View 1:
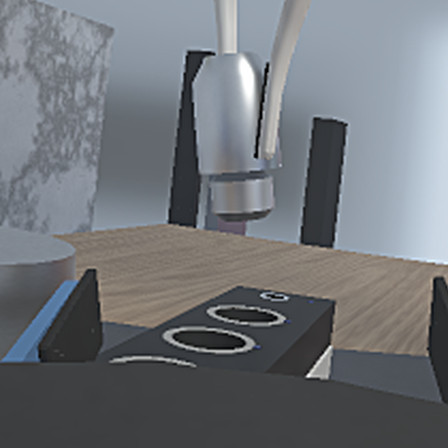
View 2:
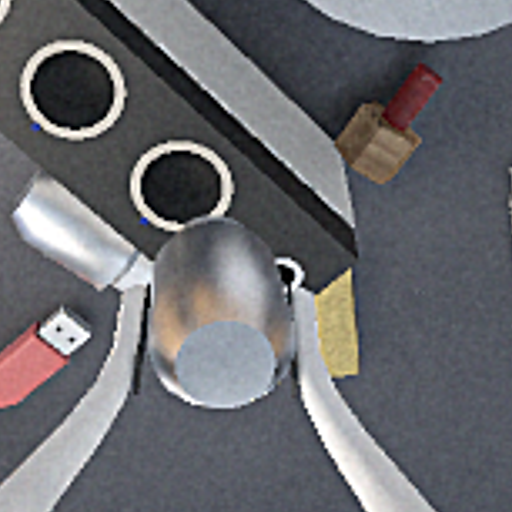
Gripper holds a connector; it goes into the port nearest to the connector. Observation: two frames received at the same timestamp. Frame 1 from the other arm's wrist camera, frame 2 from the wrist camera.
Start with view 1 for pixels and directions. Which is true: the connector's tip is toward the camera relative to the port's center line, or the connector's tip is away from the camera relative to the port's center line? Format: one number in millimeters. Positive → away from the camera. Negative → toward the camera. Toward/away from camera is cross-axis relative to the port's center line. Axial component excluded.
6.5

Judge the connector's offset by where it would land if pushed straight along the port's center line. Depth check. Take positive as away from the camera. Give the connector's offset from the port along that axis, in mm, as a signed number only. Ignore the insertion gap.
+6.5

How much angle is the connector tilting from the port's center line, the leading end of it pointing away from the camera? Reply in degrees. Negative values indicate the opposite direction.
1.3

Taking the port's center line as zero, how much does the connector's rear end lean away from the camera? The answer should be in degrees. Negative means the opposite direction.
-1.3

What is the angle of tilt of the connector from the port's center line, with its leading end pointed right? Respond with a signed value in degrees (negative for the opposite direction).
10.9

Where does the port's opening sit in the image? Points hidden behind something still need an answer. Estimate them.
(246,315)

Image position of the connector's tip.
(244,218)

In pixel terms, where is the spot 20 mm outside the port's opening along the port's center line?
(253,245)

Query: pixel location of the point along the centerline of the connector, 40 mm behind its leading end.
(233,79)

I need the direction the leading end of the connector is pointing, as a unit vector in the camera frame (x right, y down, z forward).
[0.08, 1.00, 0.03]

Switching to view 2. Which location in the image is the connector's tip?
(211,253)

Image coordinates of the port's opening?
(181,187)

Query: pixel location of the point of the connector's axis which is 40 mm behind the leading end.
(223,346)

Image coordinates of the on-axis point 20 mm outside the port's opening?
(175,234)

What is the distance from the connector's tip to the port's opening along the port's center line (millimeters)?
26.7 mm

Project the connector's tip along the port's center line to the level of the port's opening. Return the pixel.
(214,189)

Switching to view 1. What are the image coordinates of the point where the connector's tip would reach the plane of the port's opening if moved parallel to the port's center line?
(235,309)
